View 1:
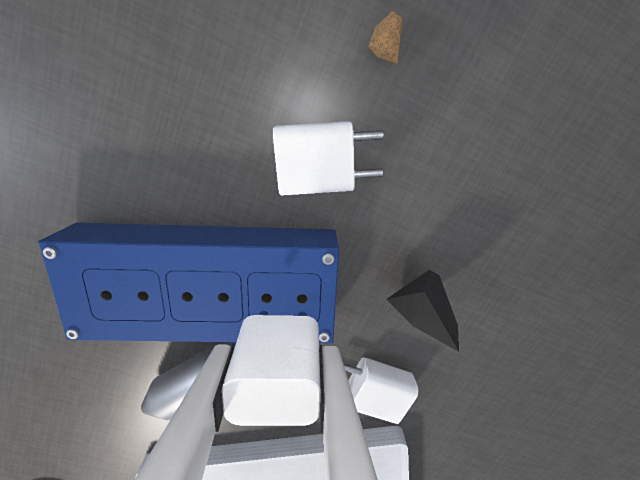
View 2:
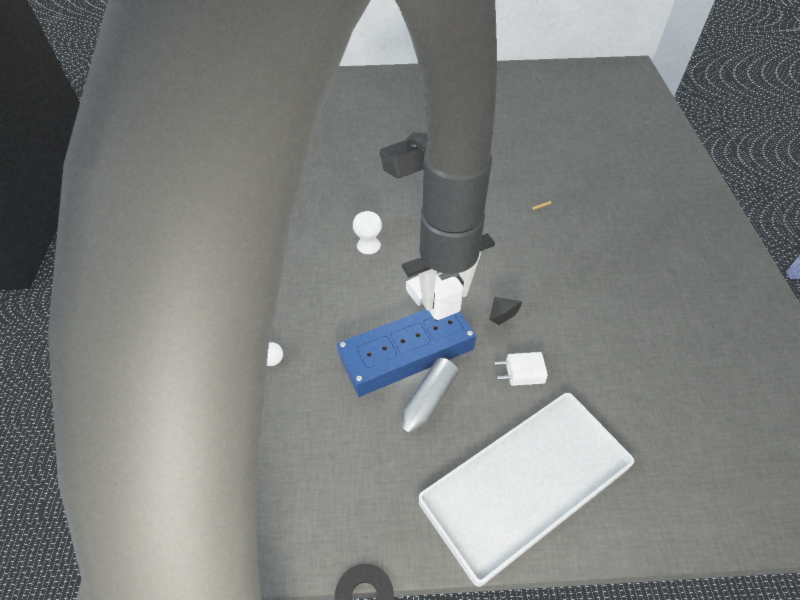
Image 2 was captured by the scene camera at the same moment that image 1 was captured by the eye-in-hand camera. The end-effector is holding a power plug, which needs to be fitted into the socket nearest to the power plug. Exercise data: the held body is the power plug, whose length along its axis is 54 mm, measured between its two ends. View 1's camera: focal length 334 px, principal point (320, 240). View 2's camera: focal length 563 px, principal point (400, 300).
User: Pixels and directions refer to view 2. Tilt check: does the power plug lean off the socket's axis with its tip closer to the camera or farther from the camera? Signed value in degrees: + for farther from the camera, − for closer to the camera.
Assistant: 0.0
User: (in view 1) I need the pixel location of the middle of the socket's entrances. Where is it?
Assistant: (284, 298)
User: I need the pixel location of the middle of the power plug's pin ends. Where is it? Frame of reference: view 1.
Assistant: (283, 314)
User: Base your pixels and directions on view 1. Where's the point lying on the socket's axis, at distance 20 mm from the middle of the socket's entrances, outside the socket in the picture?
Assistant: (281, 320)
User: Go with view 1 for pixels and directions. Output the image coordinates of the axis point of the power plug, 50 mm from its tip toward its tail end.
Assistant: (272, 394)
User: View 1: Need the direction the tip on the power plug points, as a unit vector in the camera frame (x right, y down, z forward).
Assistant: [-0.03, -0.36, 0.93]
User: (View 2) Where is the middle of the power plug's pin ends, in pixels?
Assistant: (443, 317)
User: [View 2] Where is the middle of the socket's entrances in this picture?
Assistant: (443, 325)
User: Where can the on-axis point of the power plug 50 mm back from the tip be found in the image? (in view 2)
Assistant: (446, 290)
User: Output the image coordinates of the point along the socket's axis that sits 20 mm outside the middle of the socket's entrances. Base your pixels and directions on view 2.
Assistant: (443, 315)
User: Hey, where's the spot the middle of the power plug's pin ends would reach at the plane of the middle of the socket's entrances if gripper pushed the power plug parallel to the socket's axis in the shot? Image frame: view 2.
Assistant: (443, 324)
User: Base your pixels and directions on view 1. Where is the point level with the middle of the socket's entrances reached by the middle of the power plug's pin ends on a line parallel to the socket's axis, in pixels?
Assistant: (285, 298)
